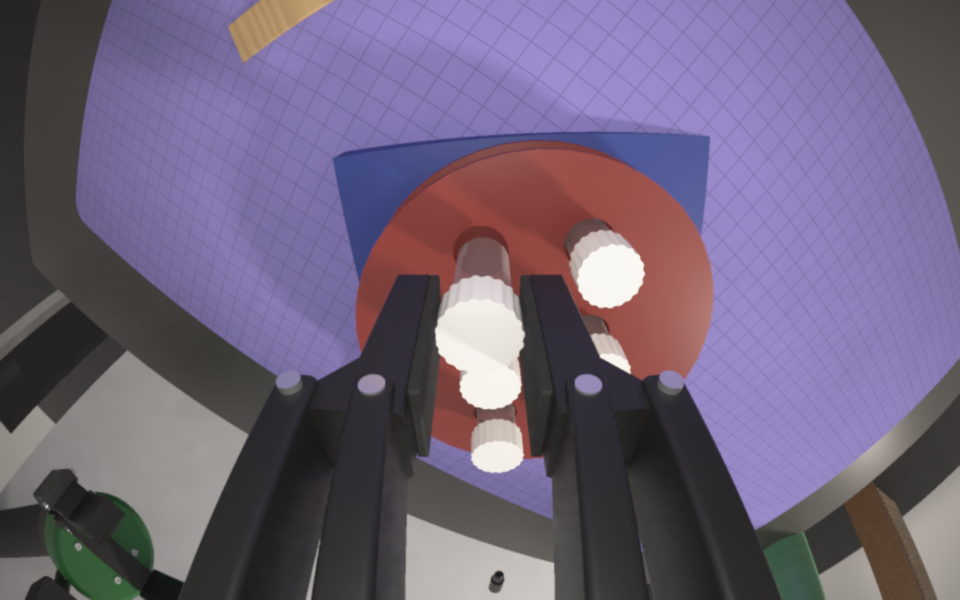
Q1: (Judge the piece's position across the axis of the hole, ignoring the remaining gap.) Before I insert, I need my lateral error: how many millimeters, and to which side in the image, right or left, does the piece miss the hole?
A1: 0.8 mm, right
